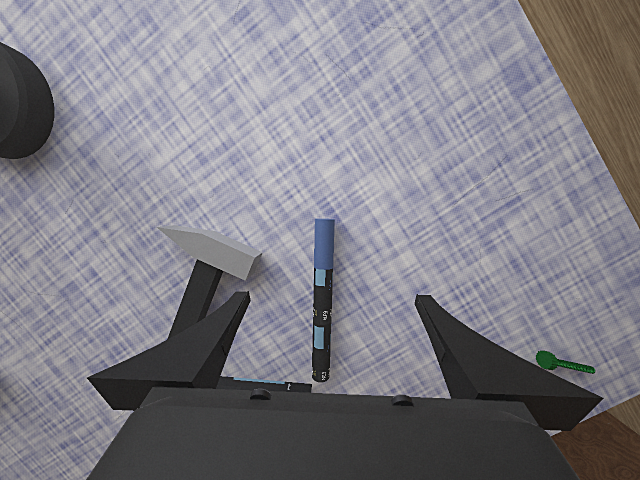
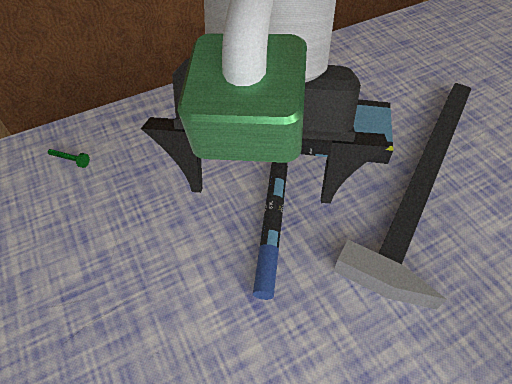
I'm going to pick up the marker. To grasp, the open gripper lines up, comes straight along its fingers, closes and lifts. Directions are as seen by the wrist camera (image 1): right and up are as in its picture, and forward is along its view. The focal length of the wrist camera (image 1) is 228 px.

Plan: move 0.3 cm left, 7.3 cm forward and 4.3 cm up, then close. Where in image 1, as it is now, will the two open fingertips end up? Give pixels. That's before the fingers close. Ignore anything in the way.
(273, 218) and (371, 219)

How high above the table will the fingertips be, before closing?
1.5 cm

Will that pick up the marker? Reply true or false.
false
